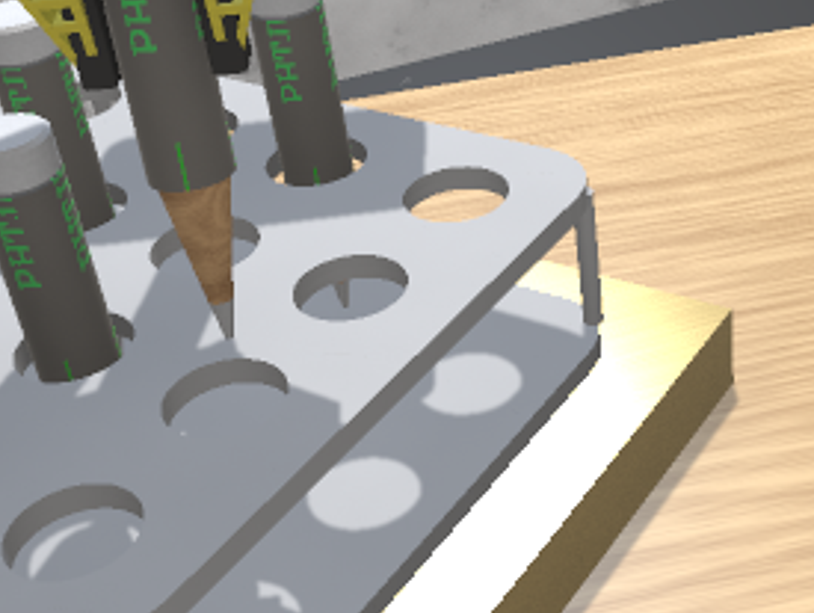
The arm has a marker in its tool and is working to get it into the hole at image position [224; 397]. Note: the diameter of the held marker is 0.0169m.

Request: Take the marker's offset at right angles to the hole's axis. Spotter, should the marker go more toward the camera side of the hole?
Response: Yes
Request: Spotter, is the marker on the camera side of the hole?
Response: No
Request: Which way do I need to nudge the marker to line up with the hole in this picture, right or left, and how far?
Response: Left, 3.8 mm
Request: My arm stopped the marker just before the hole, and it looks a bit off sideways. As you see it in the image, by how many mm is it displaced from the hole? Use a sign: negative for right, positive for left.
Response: -3.8 mm
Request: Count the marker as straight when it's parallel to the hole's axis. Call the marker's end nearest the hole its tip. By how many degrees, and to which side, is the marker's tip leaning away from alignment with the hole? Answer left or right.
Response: 2 degrees, left
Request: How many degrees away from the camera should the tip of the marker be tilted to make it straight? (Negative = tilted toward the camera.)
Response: 7°
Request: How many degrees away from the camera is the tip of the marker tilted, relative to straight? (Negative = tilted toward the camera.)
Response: -7°
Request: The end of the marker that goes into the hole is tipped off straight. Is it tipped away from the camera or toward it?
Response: toward
